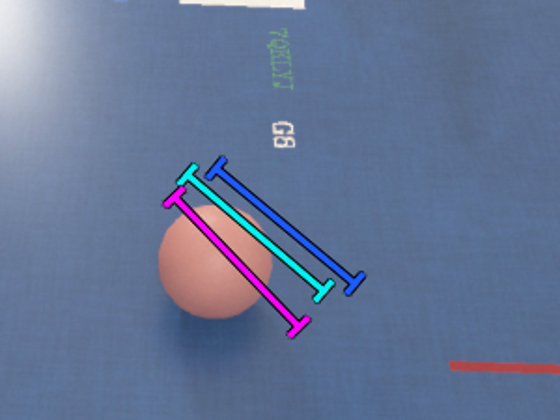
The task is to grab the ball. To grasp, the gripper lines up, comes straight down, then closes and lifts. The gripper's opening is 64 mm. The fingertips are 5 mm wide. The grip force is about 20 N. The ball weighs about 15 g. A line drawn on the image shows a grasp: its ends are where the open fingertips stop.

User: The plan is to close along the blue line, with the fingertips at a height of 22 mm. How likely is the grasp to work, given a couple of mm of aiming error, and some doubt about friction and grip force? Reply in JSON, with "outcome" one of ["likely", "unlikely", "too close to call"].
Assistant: {"outcome": "unlikely"}
